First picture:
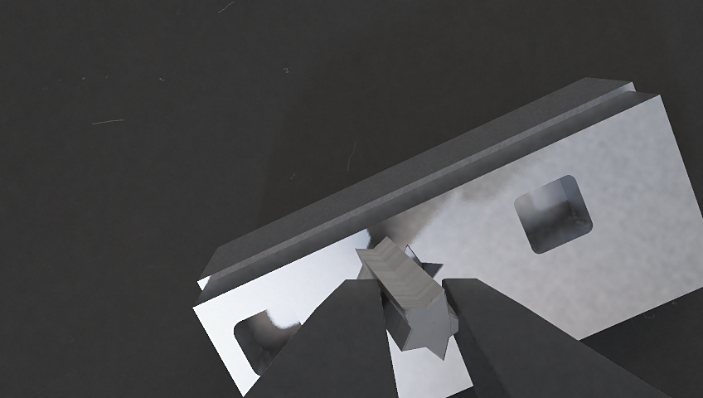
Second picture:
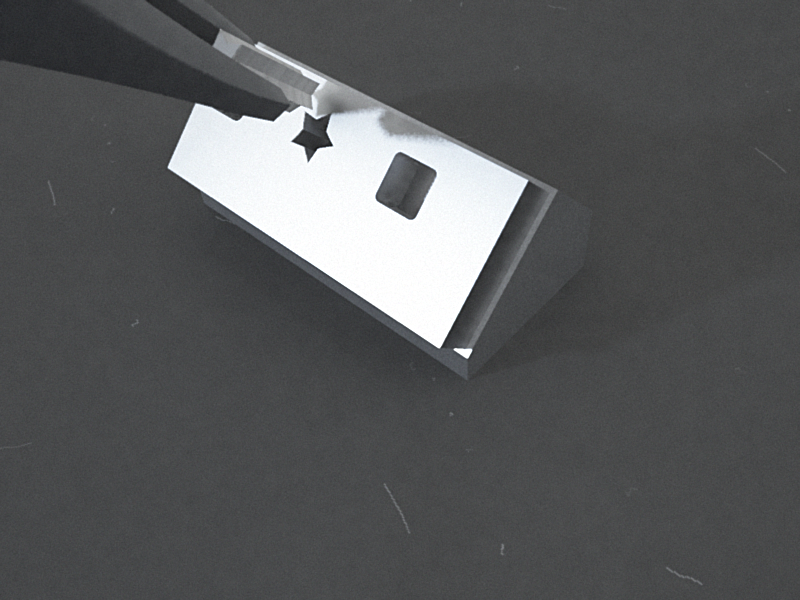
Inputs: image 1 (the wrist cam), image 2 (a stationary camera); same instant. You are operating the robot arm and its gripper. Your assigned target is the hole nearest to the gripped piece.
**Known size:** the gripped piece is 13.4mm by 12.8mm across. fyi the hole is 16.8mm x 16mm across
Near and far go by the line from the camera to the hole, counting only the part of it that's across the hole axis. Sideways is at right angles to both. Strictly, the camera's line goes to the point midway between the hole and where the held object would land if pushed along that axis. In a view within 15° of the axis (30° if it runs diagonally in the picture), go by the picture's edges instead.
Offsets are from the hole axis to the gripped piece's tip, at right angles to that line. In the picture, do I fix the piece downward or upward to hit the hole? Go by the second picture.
Fix it downward in the picture.
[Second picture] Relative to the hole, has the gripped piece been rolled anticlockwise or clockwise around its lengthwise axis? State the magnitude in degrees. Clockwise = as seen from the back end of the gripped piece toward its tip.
clockwise, 25°
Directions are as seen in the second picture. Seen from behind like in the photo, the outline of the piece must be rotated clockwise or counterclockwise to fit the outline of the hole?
counterclockwise
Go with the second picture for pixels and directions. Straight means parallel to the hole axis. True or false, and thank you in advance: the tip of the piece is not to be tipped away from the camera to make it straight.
True
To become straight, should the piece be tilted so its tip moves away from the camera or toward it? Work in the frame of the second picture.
It should be tilted so its tip moves toward the camera.
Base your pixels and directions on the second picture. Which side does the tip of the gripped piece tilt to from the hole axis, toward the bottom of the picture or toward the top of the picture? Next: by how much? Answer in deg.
up, 1°
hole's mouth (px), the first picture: (411,278)
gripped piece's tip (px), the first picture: (377,263)
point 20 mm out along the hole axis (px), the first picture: (421,309)
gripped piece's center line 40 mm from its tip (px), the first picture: (428,321)
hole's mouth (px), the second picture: (313,135)
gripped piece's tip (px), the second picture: (301,93)
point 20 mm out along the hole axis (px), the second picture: (272,117)
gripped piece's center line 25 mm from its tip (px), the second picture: (257,73)
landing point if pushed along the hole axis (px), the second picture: (315,100)
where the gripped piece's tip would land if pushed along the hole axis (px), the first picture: (375,254)
